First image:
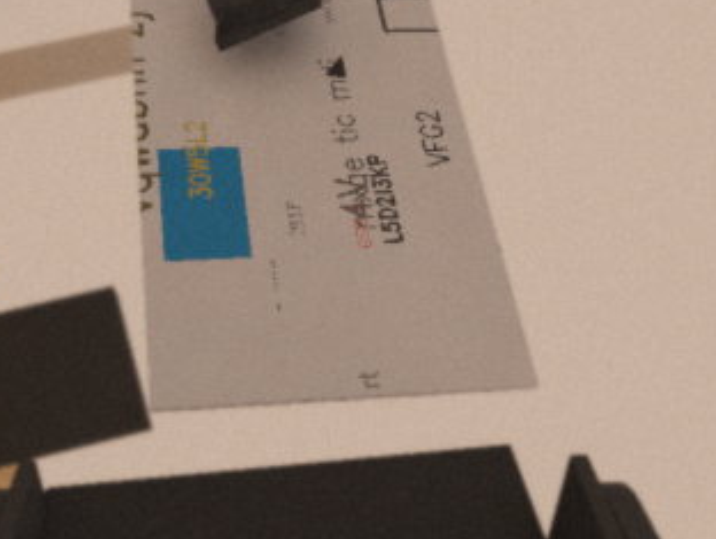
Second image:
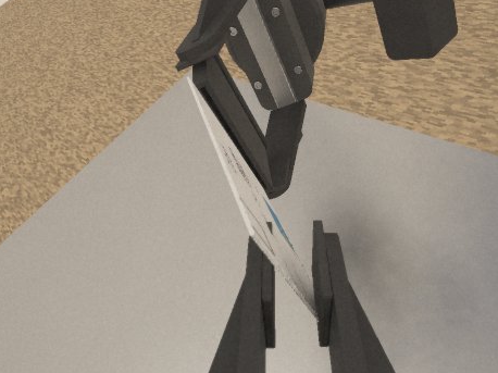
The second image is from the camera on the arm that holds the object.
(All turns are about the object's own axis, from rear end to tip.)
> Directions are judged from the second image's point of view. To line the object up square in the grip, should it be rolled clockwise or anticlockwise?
Clockwise
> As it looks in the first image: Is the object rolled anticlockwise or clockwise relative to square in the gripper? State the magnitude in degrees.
Clockwise, 25°
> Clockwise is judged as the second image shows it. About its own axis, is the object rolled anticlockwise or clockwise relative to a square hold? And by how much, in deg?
Anticlockwise, 25°
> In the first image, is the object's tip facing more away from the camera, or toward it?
Toward
